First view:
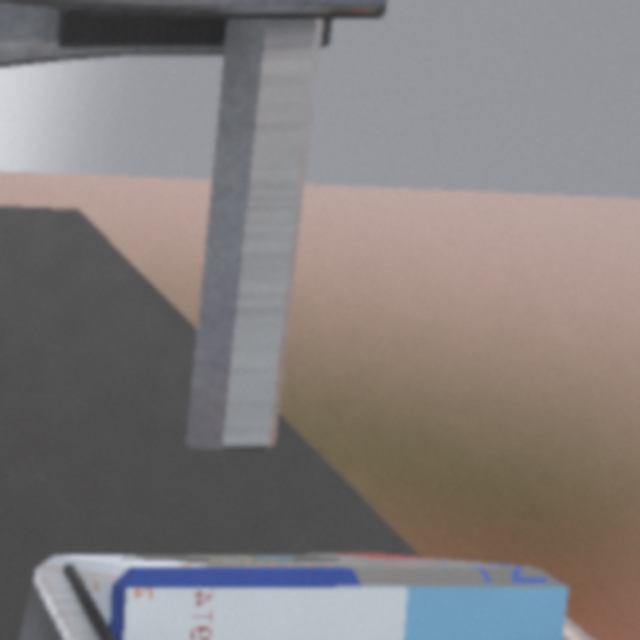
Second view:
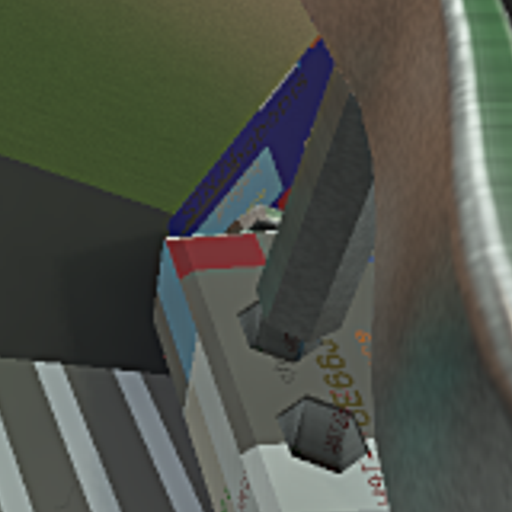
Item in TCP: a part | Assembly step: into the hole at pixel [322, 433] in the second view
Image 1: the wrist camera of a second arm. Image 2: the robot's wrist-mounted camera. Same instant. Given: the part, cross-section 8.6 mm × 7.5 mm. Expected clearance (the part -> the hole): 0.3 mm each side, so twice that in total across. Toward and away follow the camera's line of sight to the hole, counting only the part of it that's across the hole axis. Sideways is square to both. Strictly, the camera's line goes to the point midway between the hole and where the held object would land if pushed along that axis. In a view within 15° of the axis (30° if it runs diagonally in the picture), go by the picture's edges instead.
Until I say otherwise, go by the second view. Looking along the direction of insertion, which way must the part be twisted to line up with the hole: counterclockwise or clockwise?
counterclockwise

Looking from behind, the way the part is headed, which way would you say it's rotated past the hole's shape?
Clockwise.

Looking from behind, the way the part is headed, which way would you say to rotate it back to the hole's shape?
Counterclockwise.

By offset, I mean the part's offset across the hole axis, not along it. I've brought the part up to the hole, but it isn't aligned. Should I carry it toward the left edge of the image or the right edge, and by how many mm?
The right edge, 5.2 mm

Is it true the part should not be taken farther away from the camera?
Yes

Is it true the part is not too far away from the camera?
No

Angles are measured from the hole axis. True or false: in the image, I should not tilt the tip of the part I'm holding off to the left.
True
